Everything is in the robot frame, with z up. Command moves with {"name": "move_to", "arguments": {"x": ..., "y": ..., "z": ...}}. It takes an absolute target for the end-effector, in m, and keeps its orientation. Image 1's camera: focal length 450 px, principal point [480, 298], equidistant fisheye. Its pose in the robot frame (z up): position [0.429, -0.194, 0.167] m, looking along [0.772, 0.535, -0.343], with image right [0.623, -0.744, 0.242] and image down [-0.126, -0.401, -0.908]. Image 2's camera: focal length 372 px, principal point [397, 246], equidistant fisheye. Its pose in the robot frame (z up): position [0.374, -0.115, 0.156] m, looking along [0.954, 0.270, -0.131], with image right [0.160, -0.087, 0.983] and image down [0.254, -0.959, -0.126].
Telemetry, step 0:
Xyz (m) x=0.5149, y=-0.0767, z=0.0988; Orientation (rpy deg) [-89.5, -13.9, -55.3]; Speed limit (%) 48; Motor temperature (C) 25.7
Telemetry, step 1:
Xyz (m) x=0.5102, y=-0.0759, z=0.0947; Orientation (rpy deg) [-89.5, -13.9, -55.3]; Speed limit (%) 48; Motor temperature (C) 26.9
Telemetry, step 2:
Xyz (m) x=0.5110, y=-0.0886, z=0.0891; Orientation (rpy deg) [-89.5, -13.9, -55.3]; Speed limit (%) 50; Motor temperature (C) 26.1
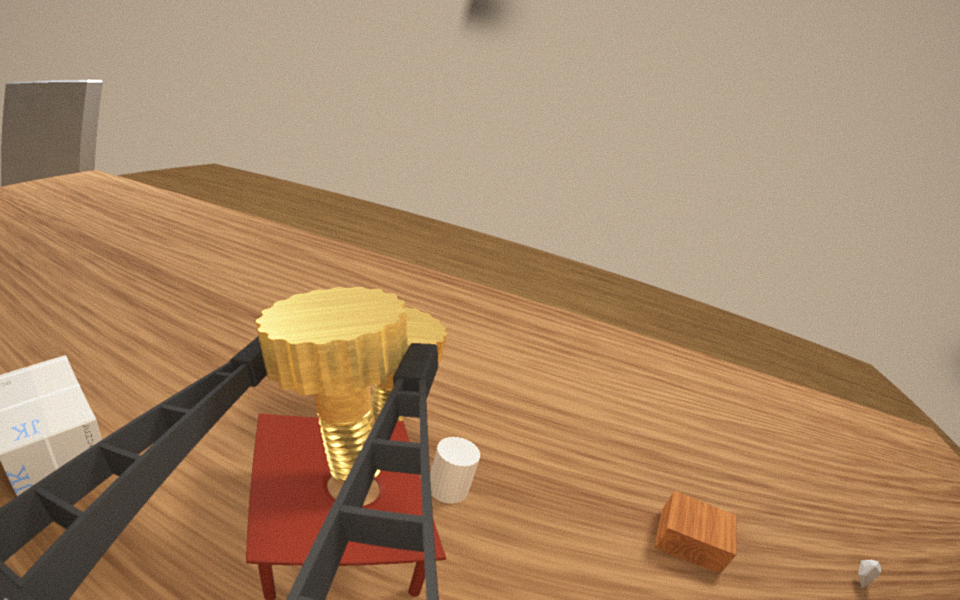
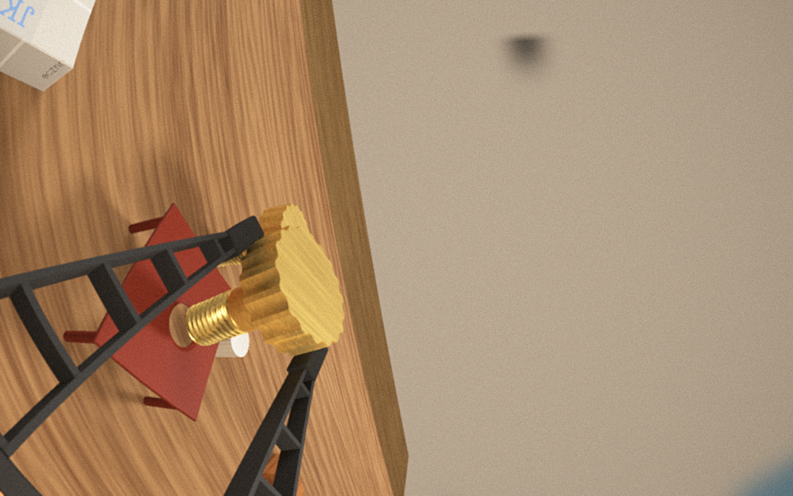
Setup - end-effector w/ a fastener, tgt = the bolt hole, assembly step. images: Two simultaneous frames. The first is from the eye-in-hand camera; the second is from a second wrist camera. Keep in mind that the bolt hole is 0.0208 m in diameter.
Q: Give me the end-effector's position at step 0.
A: x=0.5149, y=-0.0767, z=0.0988

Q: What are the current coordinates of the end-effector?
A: x=0.5110, y=-0.0886, z=0.0891
